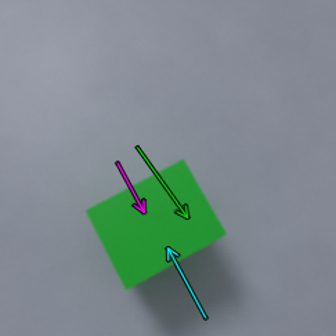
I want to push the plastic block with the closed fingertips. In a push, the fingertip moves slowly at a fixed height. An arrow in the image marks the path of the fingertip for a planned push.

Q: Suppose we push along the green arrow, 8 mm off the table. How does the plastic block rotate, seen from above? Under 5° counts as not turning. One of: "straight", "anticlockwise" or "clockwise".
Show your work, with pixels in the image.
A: The push goes from [137, 147] to [187, 217].
In the image, it goes mostly down.
The center of mass is at [156, 228].
The push's line passes right of the center of mass.
Pushing down, right of the center of mass, turns it clockwise.
Answer: clockwise
